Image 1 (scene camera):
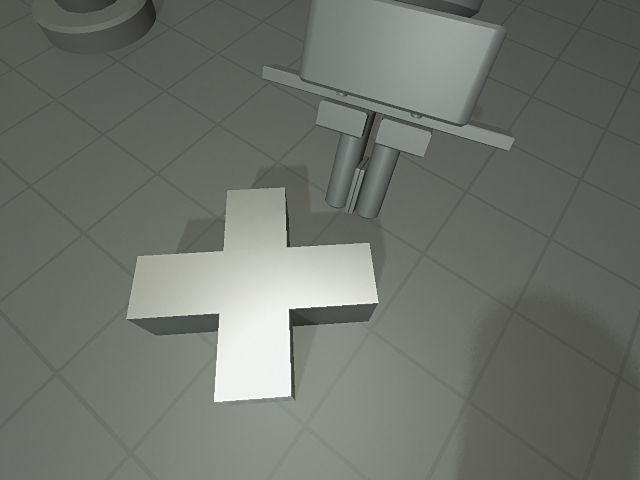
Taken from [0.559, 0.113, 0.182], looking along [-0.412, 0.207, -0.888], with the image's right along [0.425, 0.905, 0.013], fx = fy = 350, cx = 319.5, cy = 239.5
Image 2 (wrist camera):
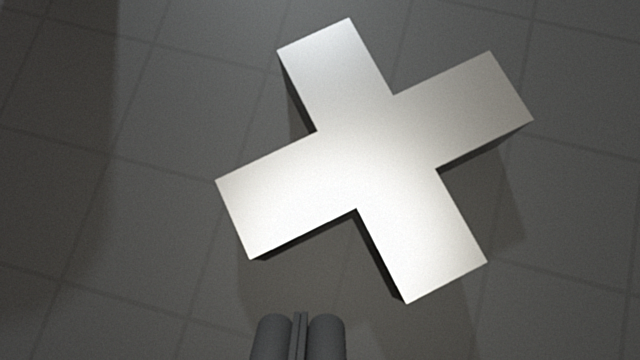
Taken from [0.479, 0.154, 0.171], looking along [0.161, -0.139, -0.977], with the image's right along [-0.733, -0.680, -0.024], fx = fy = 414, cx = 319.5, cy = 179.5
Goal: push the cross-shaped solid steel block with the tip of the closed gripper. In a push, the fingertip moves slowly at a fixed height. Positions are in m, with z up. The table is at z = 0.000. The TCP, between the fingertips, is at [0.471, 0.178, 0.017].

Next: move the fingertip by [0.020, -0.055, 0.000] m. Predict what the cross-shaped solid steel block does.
It slides along with almost no turn.
